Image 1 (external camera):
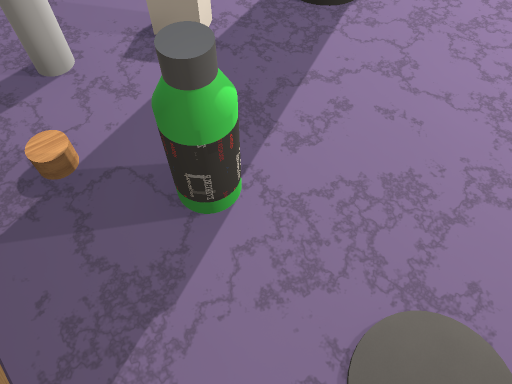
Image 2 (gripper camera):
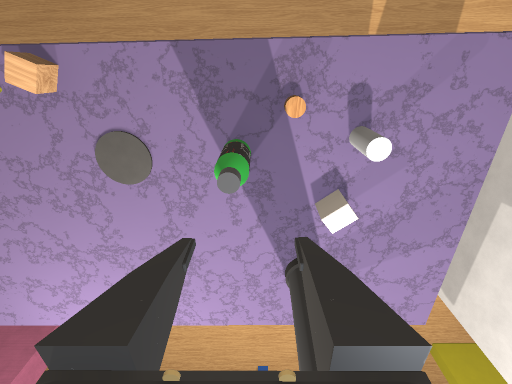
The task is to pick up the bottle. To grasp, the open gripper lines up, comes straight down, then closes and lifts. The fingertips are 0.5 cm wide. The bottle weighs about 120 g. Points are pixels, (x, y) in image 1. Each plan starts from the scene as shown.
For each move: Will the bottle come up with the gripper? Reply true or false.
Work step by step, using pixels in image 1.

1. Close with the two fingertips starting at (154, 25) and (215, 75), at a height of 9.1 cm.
Way in: a finger hits the bottle at (206, 28).
Answer: false

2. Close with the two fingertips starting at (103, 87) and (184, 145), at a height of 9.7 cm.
Way in: clear.
Between the pads: nothing. They close 1.3 cm to the side of it.
Answer: false

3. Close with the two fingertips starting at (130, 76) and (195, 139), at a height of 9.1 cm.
Way in: clear.
The fingers overlap it by 0.4 cm from their tips.
They only catch its edge, so the first finger pushes it aside.
Answer: false

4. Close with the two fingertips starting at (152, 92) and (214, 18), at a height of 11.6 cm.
Way in: clear.
The fingers overlap it by 0.6 cm from their tips.
Width at the pads: 2.7 cm
Once gripped, the pads press on it head-on.
Weight: about 120 g
Center of mass: (201, 137), 0.2 cm horizontally from the middle of where it's gripped
The pads can hold that.
Answer: true
